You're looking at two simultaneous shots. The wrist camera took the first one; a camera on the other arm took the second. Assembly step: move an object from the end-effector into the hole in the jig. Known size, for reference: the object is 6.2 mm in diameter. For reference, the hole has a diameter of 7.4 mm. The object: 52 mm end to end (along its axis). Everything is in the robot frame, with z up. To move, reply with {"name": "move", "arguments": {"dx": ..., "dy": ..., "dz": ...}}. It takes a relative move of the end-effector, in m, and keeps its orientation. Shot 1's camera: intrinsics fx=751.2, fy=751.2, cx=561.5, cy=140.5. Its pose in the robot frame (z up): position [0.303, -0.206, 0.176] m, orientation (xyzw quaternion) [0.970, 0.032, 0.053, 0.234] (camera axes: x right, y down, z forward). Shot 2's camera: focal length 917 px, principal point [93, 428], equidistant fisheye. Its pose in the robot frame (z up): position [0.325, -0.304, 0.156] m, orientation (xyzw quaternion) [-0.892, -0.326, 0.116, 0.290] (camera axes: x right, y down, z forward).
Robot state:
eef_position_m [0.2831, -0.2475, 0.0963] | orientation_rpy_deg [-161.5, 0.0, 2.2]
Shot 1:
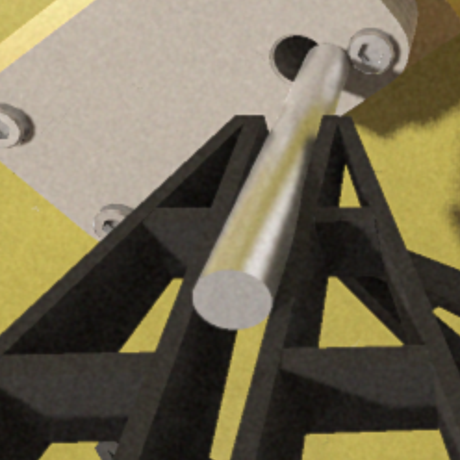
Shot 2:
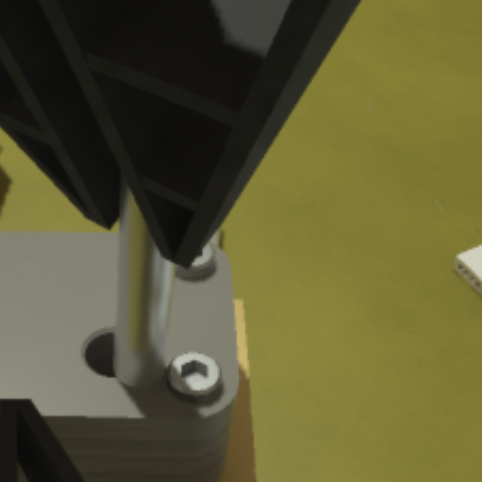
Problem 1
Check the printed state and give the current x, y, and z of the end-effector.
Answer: [0.2831, -0.2475, 0.0963]
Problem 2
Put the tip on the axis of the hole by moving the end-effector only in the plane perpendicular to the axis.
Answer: {"name": "move", "arguments": {"dx": -0.0039, "dy": 0.0002, "dz": 0.0000}}
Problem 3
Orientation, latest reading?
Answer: [-161.5, 0.0, 2.2]
